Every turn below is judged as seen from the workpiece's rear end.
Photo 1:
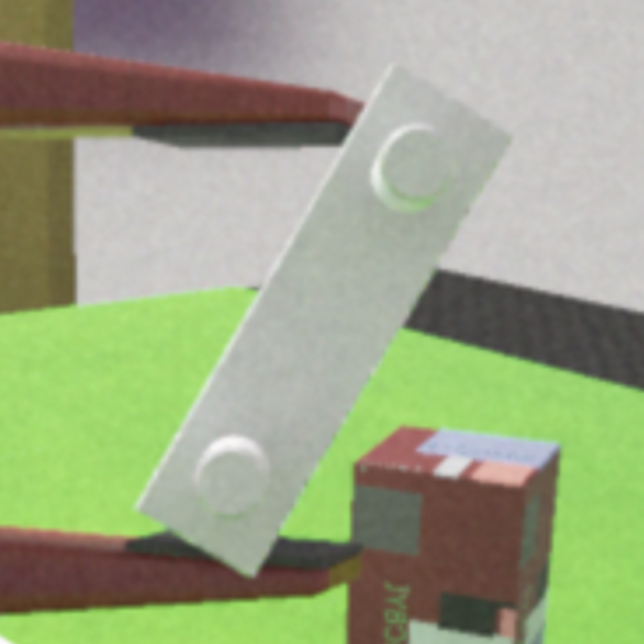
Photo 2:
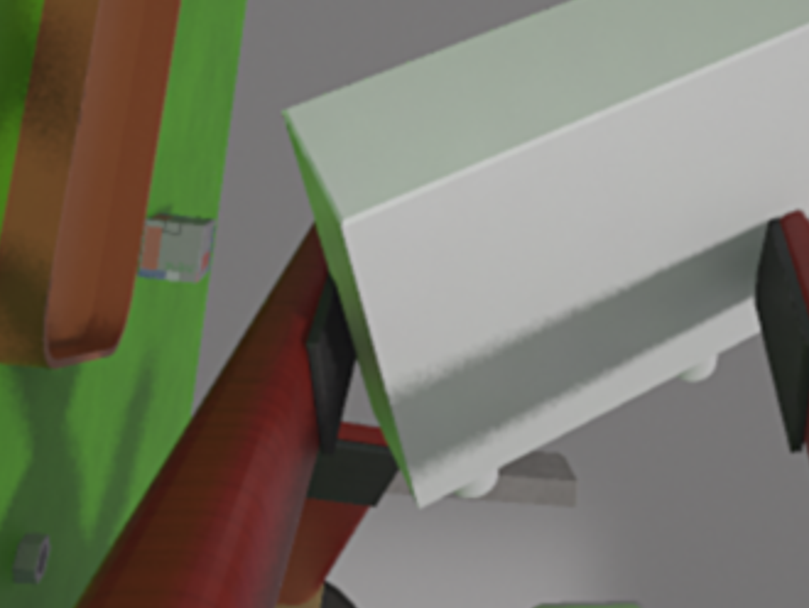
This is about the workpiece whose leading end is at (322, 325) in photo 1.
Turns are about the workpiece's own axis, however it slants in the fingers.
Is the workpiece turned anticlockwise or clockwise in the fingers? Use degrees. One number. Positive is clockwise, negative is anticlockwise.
-29
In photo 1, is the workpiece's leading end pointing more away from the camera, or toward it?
toward
